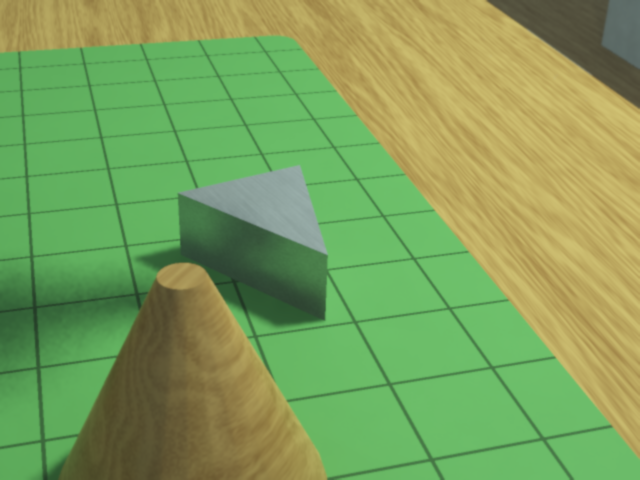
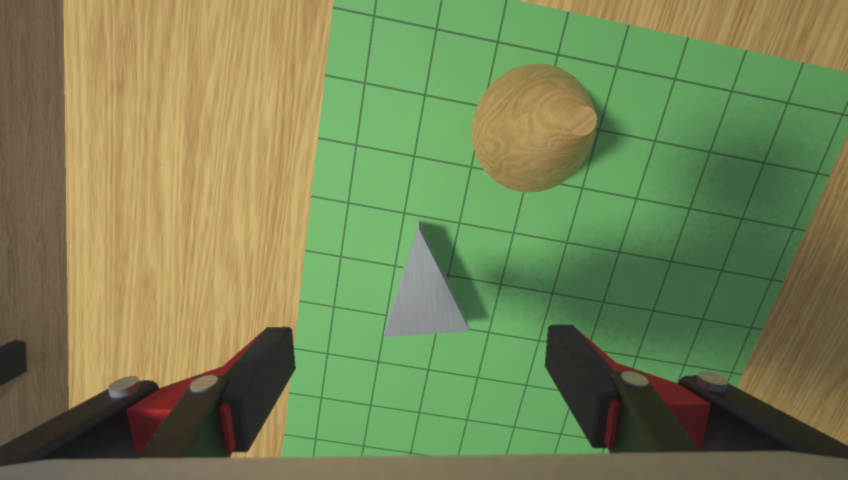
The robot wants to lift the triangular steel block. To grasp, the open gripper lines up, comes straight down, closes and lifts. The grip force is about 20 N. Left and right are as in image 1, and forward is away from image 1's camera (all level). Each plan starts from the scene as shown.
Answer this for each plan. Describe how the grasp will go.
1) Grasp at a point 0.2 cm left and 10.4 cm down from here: It's held firmly, and lifts cleanly.
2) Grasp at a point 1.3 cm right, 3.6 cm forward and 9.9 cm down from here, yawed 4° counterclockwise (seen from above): A finger hits the triangular steel block on the way in.
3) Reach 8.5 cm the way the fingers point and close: The fingers miss it, and close on air.
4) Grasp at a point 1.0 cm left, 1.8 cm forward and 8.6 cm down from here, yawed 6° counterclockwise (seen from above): The fingers miss it, and close on air.
